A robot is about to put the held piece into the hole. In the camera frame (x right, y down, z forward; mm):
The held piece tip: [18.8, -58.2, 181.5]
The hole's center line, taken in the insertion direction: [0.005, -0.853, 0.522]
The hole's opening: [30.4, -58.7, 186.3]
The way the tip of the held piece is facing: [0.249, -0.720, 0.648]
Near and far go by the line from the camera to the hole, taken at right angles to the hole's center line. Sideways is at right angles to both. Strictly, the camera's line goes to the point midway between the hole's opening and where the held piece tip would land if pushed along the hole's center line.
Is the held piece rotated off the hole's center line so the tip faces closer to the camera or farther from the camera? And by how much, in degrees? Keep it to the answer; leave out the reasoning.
Farther, 13°

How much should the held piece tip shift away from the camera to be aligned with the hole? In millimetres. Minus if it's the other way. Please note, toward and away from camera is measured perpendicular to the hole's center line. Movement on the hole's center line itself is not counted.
+5.9

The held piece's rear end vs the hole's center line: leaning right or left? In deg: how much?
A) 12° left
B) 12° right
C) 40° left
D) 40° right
A

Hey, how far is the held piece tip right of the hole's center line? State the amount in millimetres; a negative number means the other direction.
-10.6
